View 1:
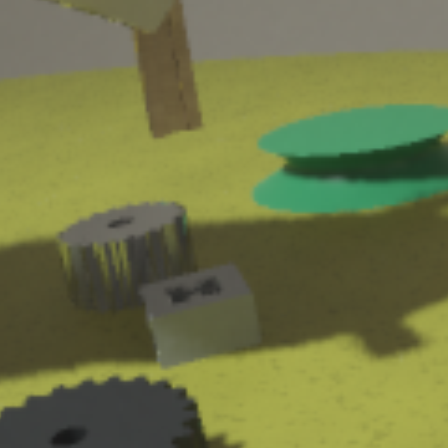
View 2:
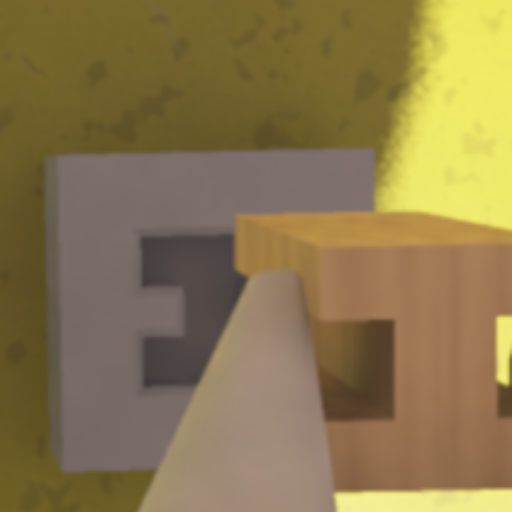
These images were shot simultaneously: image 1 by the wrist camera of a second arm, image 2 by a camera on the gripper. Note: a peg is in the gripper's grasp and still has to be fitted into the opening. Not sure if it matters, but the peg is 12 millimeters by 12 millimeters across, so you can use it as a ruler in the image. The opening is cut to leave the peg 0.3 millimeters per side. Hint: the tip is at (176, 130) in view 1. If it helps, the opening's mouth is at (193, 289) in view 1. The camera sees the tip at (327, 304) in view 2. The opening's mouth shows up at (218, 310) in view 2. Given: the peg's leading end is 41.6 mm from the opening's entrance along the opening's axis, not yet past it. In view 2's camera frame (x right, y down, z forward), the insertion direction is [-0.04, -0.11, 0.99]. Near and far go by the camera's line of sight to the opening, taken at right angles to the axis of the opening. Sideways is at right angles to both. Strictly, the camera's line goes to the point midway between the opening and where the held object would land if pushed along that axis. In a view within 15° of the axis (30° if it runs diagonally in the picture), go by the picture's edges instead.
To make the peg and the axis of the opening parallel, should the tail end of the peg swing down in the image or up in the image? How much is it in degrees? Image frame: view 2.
1 degree up

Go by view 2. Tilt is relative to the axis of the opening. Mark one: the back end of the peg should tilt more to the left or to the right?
right

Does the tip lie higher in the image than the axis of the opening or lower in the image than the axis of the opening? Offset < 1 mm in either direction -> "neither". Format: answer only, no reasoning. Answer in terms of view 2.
Higher
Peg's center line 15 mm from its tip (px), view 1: (165, 71)
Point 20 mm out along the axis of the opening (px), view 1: (178, 216)
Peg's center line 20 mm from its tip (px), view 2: (379, 332)
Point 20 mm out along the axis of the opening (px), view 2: (259, 328)
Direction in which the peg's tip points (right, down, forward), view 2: [0.02, -0.12, 0.99]
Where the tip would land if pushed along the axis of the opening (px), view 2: (226, 272)
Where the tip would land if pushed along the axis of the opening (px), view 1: (205, 287)

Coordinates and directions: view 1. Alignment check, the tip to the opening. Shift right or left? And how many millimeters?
3.3 mm left
